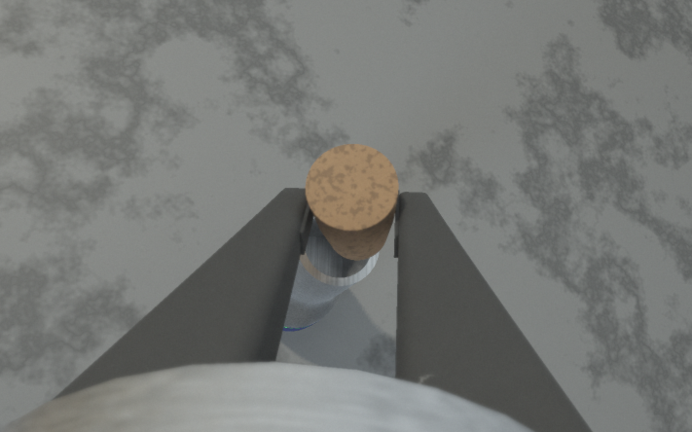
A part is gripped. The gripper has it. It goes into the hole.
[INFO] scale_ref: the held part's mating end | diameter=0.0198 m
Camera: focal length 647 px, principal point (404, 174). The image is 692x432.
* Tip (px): (357, 231)
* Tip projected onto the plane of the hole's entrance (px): (342, 245)
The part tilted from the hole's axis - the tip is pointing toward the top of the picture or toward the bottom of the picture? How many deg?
2° down
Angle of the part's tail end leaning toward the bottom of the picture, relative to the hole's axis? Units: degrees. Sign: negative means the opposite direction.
-2
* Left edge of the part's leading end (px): (327, 231)
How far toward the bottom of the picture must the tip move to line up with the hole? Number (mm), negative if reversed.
-0.5
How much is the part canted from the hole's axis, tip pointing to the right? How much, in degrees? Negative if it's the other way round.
18
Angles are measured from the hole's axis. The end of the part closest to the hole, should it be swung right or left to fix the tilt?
It should be swung left.
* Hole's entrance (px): (338, 243)
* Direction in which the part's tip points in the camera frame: [-0.03, 0.38, 0.92]
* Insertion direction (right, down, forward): [-0.34, 0.33, 0.88]
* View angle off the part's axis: 18°
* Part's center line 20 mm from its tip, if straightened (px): (380, 210)
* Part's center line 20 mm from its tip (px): (354, 206)
